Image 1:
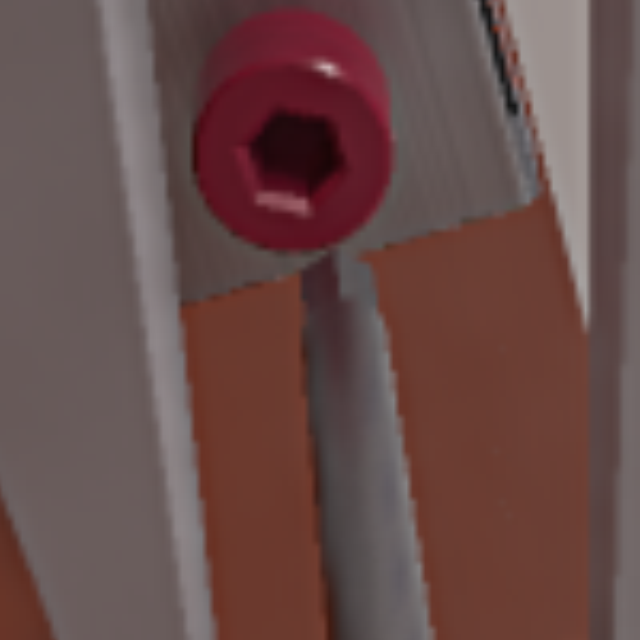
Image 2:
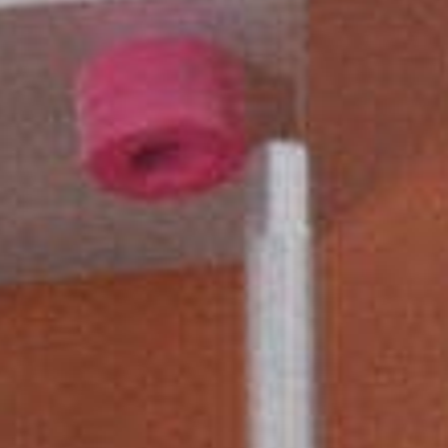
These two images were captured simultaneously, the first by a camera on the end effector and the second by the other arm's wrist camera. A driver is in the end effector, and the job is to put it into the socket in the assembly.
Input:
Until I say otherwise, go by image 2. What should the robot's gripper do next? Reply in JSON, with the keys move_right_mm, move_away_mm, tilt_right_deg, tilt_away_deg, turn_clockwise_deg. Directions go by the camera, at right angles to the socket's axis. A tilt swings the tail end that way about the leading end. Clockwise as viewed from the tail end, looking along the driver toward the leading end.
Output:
{"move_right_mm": -10.2, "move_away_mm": -0.2, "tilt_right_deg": 6, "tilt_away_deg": 4, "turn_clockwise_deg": -14}
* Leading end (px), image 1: (337, 287)
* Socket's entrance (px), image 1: (292, 160)
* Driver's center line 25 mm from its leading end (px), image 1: (353, 424)
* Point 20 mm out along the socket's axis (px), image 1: (293, 295)
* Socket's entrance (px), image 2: (167, 163)
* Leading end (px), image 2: (280, 156)
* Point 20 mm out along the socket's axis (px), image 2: (188, 367)
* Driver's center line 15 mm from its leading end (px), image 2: (281, 303)
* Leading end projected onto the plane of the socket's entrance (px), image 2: (280, 151)
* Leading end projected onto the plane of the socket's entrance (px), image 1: (337, 284)
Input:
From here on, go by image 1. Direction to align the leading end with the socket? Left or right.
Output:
Left
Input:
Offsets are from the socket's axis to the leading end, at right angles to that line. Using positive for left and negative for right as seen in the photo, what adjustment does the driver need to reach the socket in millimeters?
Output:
+3.2 mm
